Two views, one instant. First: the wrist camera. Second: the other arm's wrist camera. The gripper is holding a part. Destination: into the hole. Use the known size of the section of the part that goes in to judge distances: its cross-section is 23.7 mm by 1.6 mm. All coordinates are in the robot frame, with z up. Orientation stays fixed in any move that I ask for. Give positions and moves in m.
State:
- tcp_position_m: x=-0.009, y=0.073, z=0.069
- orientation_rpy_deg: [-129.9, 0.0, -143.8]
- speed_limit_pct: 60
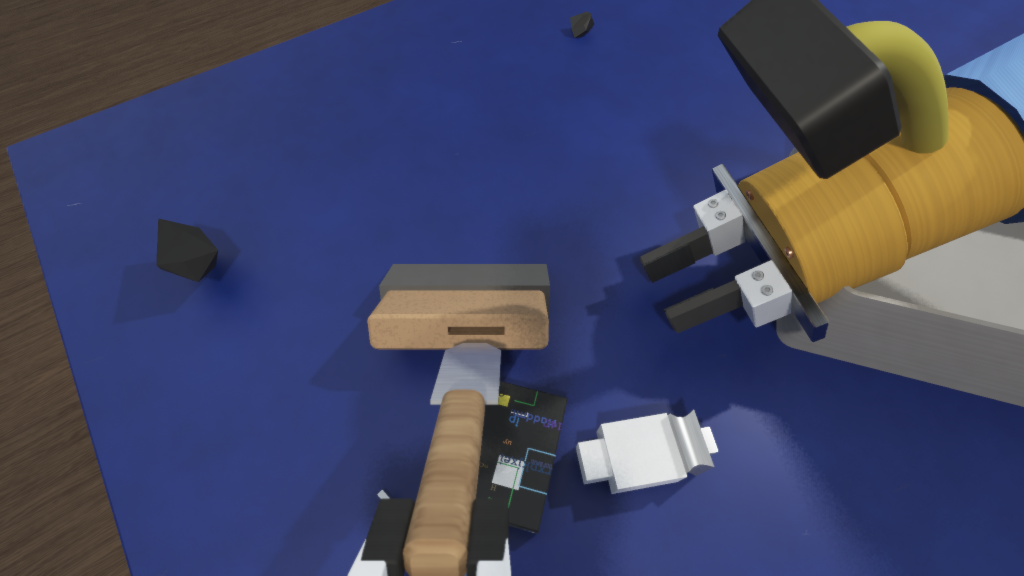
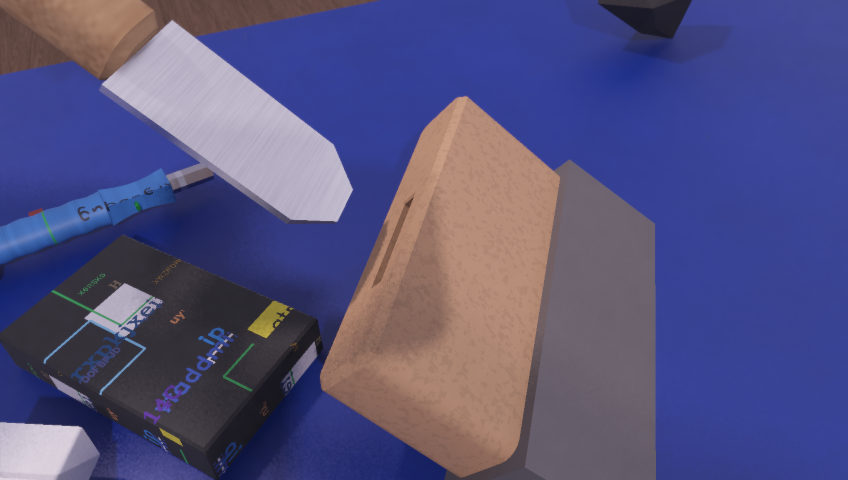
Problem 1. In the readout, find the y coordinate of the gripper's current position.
0.073 m
